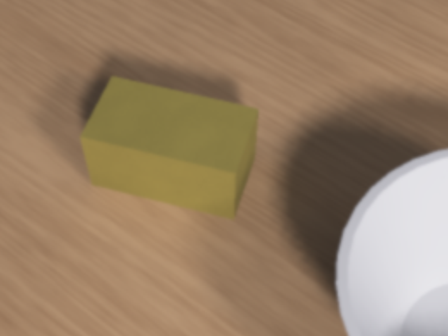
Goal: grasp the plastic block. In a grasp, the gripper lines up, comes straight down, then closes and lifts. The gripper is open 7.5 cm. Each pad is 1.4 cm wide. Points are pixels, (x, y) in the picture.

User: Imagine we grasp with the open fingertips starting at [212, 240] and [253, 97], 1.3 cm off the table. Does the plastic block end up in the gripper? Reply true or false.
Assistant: true
